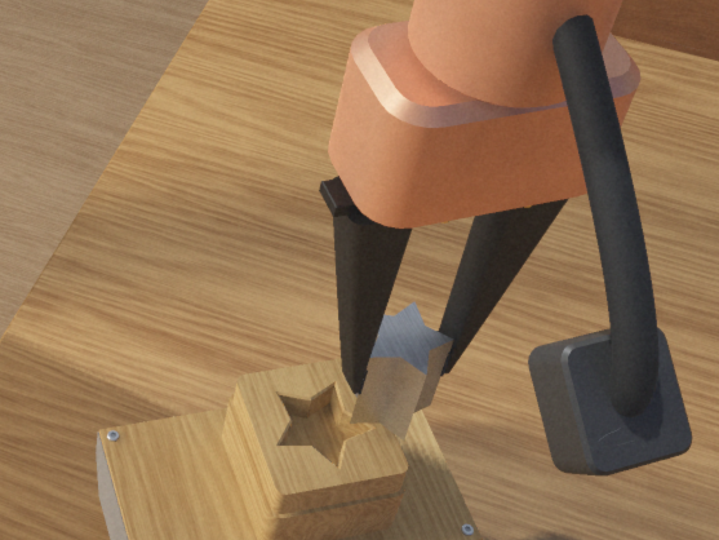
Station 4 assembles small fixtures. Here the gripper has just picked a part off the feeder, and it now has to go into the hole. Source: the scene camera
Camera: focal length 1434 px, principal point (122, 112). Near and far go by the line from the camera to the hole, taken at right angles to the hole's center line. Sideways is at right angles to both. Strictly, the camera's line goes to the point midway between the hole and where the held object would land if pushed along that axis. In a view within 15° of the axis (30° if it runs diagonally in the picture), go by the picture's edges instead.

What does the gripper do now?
Turn the part 3° clockwise, as seen from its tail end. Move the part 24 mm to the left and 14 mm toward the viewer. Then slide it straight in.
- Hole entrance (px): (320, 422)
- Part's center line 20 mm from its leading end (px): (393, 375)
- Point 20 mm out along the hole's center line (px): (328, 396)
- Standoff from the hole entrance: 10 mm
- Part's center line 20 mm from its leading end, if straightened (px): (393, 375)
